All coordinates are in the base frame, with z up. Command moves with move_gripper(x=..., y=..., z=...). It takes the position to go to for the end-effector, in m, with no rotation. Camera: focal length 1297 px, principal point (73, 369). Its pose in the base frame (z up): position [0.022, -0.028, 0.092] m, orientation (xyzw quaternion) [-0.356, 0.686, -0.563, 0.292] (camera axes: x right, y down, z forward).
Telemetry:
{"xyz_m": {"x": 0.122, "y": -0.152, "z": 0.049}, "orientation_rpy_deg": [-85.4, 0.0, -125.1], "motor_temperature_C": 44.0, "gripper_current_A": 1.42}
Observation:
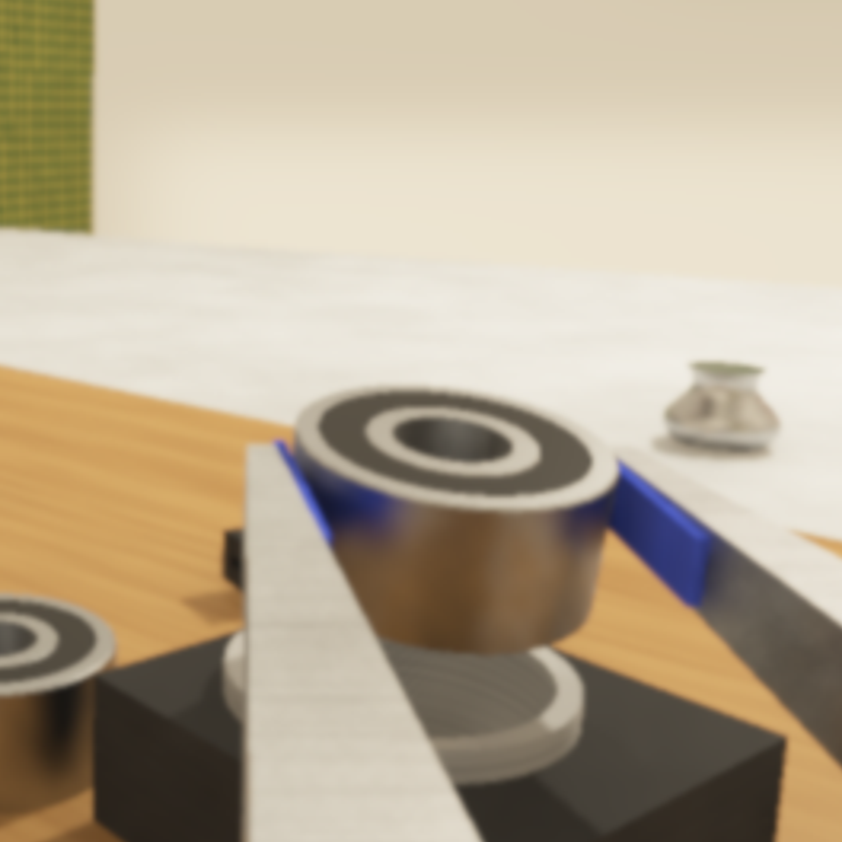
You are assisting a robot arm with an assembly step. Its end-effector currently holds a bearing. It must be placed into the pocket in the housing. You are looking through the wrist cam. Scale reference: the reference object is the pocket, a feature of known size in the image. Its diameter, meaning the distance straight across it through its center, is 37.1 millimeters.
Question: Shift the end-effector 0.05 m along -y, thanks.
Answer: move_gripper(x=0.122, y=-0.202, z=0.049)

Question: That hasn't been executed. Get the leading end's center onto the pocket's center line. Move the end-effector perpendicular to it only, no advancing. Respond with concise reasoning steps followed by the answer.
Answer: Now at {"x": 0.122, "y": -0.152, "z": 0.049}
Move by {"x": 0.003, "y": 0.002, "z": 0.000}
x: 0.122 + 0.003 = 0.125
y: -0.152 + 0.002 = -0.150
z: 0.049 + 0.000 = 0.049
Answer: move_gripper(x=0.125, y=-0.150, z=0.049)
